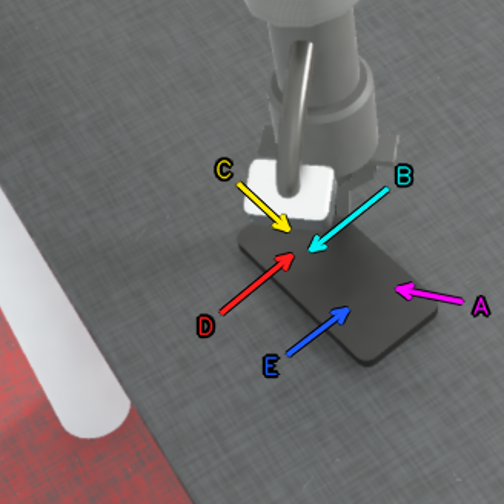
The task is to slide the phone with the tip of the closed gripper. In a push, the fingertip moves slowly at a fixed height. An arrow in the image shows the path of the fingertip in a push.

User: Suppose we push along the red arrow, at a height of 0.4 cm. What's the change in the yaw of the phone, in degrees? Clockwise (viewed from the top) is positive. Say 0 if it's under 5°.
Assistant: 19
